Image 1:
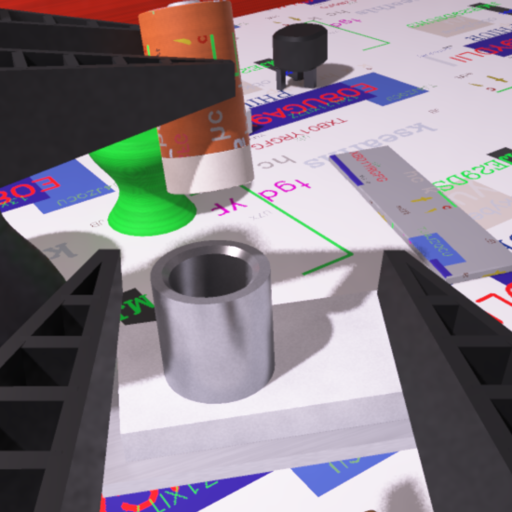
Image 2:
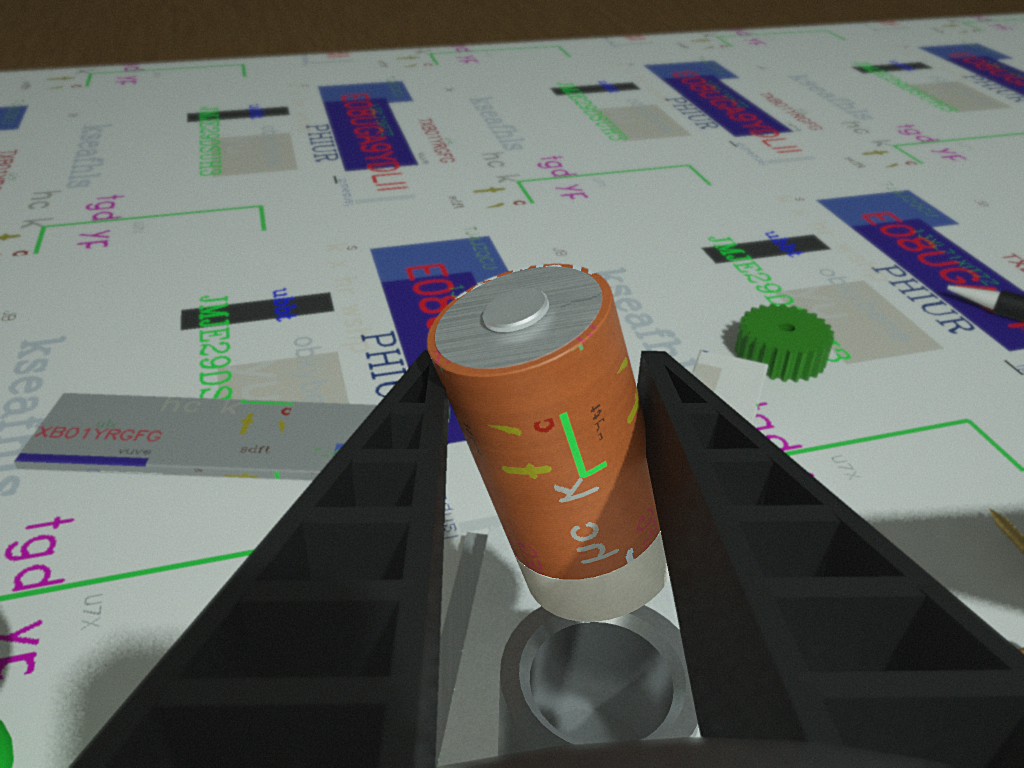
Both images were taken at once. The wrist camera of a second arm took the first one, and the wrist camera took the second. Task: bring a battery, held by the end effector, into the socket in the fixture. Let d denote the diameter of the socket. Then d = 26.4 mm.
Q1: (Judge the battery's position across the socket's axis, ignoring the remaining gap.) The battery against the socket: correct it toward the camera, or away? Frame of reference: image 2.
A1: toward the camera
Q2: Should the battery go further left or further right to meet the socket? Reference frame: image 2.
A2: right
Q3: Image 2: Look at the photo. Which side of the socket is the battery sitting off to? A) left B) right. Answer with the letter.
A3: A
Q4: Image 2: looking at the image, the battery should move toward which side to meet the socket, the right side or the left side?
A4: the right side
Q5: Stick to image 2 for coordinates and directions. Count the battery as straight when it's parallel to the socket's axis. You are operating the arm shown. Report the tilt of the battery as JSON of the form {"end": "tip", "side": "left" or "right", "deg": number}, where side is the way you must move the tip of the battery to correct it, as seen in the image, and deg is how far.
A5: {"end": "tip", "side": "left", "deg": 17}
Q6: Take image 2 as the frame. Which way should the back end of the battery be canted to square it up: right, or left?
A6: It should be canted right.
